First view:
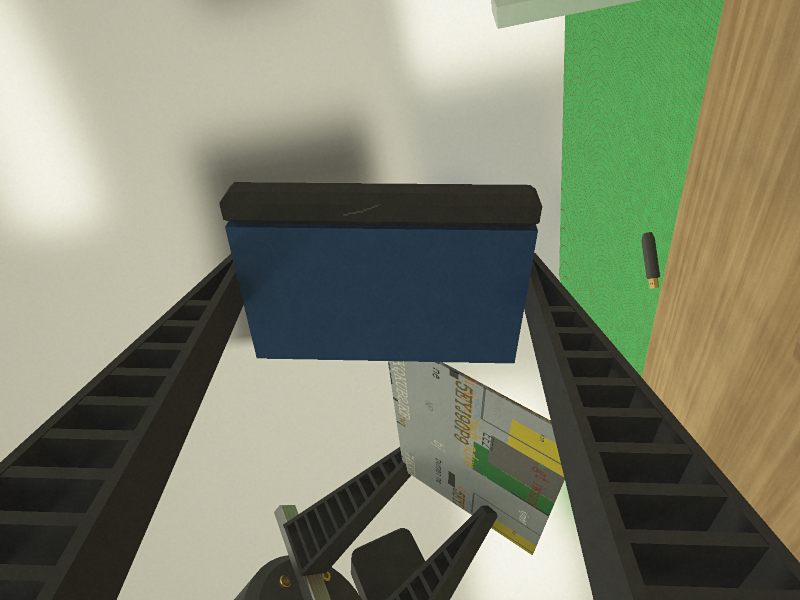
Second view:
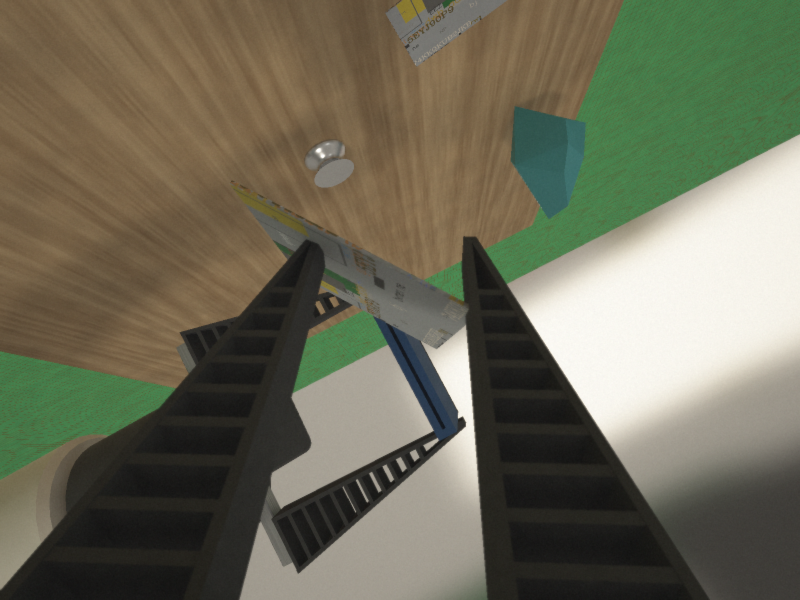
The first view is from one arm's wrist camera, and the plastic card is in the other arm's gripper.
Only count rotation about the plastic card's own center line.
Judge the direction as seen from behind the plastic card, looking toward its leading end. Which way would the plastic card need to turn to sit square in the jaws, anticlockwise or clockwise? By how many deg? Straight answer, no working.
anticlockwise, 27°
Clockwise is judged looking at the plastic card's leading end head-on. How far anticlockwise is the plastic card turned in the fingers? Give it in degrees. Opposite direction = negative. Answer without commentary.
+27
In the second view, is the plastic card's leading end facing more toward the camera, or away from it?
away
